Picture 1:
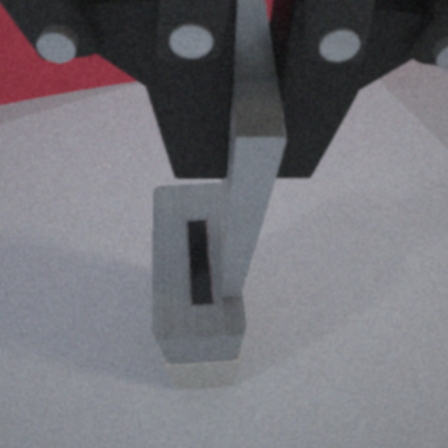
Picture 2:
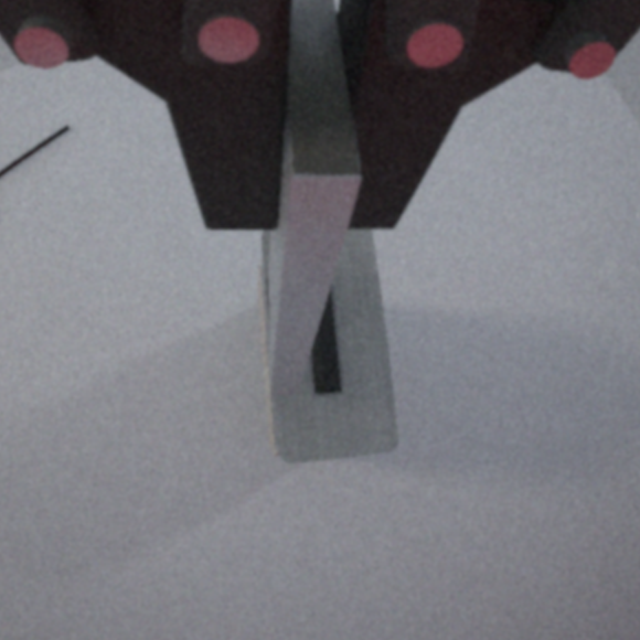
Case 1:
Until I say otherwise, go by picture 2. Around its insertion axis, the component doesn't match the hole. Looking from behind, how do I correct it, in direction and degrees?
Counter-clockwise by 4°
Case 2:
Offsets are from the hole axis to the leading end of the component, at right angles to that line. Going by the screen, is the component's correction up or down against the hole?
The correction is up on the screen.
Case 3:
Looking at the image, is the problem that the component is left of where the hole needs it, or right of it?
It's left of it.
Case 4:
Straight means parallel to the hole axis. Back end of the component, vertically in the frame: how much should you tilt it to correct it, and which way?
10°, down
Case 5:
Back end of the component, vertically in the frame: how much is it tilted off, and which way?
10°, up
